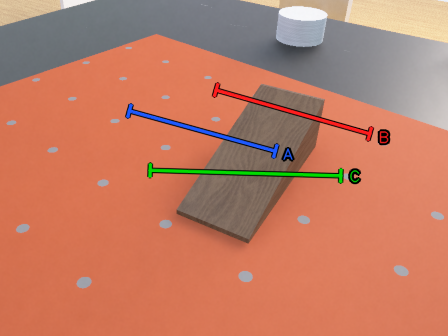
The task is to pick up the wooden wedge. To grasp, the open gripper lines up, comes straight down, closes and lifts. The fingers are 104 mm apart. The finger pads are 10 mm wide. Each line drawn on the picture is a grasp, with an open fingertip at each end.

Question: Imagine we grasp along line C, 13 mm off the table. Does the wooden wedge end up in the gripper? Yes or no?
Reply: No
